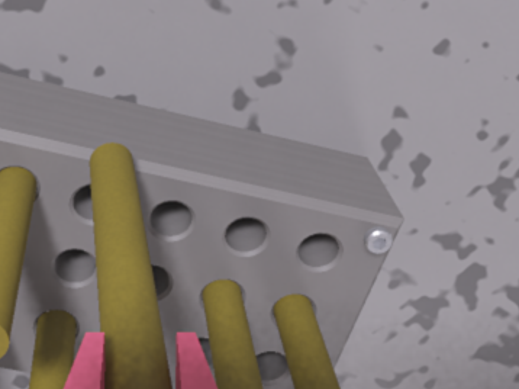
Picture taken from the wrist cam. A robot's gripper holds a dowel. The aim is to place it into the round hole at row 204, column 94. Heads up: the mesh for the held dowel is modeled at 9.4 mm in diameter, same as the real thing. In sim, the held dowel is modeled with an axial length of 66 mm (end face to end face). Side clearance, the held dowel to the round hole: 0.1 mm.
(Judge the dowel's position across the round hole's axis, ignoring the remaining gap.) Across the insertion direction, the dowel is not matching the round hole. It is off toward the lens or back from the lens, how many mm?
Toward the lens, 13 mm.

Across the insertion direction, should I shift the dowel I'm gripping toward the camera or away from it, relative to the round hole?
I should shift it away from the camera.

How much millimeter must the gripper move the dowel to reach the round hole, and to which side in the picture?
3 mm to the left

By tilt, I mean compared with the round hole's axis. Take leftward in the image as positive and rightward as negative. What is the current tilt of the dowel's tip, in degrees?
4°
